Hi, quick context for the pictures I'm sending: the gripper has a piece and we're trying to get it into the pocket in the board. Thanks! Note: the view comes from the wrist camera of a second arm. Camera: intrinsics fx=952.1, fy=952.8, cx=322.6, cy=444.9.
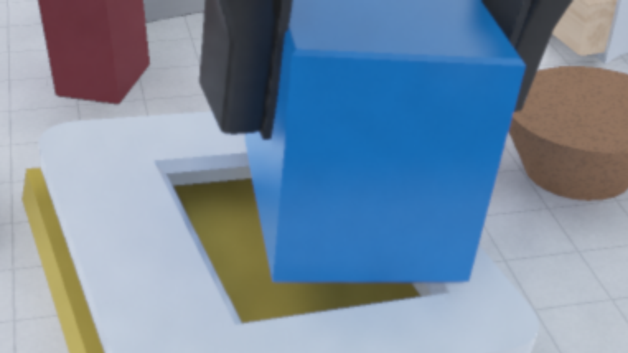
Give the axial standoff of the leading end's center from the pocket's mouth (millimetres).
0.8
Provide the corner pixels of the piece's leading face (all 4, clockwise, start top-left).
x=248, y=145, x=406, y=150, x=463, y=282, x=275, y=282
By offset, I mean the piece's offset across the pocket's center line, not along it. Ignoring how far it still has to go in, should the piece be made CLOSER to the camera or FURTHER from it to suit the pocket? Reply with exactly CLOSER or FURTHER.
CLOSER
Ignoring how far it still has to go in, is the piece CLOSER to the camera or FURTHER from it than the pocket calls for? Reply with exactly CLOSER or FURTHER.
FURTHER
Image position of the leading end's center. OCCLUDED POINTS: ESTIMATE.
x=348, y=209
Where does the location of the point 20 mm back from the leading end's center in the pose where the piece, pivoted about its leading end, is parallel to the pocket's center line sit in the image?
x=362, y=112
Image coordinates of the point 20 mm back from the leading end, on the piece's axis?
x=362, y=112
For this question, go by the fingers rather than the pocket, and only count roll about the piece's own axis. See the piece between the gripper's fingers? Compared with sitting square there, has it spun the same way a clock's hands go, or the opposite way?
It has spun the same way as a clock's hands, by 12°.
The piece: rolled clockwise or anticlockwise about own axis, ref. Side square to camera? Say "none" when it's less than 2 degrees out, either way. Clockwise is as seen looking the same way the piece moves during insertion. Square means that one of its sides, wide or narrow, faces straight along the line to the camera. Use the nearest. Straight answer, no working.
Anticlockwise
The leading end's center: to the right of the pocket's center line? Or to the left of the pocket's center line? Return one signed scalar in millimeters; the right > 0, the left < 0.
10.2
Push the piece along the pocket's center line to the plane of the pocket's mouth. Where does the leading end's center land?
x=347, y=213
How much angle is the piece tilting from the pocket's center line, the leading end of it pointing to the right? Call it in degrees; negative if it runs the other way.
0
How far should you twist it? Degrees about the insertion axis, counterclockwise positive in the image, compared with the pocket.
+12
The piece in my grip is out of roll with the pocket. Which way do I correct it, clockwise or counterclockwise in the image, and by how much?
Counterclockwise, by 12°.
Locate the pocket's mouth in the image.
x=293, y=222
